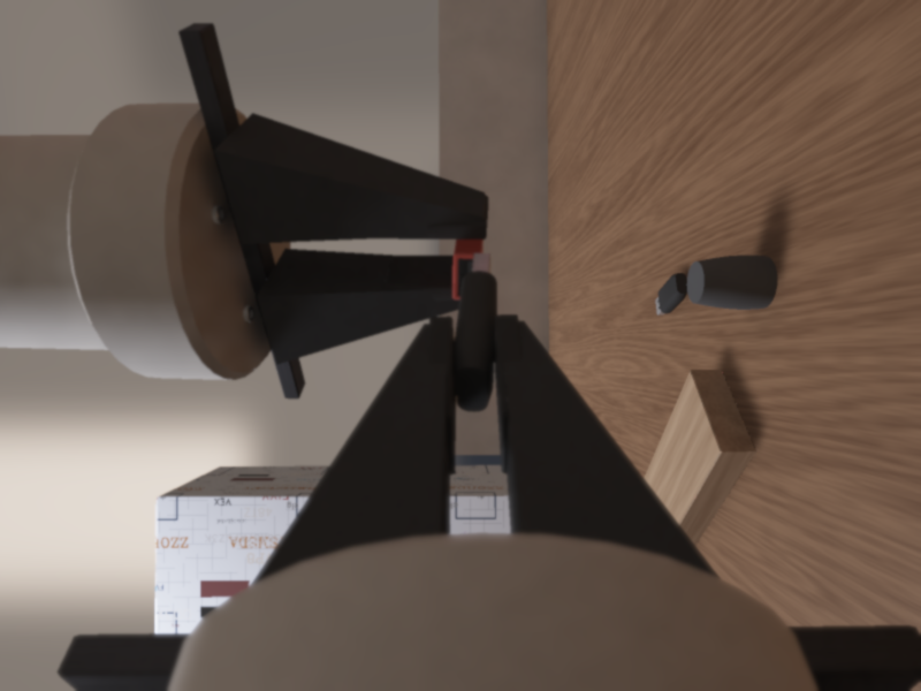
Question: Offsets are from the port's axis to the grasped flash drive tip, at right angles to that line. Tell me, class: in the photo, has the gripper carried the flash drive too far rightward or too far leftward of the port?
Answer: It has carried it too far rightward.

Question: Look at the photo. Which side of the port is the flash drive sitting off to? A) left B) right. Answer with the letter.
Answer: B

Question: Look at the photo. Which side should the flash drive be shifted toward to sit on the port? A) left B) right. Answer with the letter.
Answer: A

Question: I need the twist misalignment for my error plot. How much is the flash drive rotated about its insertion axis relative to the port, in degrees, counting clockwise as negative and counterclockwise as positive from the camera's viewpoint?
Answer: 3°

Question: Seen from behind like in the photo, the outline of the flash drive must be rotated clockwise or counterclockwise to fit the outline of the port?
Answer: clockwise

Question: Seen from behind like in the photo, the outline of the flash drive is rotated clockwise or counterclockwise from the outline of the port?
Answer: counterclockwise

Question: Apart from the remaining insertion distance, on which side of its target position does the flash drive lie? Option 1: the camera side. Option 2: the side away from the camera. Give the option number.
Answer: 1

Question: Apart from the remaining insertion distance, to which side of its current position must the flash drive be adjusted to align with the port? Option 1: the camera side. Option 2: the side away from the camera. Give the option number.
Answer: 2

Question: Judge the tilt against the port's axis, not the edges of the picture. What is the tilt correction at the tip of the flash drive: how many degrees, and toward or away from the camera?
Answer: 5° away from the camera

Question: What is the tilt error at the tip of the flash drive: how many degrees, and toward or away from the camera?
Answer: 5° toward the camera

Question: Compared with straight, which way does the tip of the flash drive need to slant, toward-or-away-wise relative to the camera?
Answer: Away from the camera
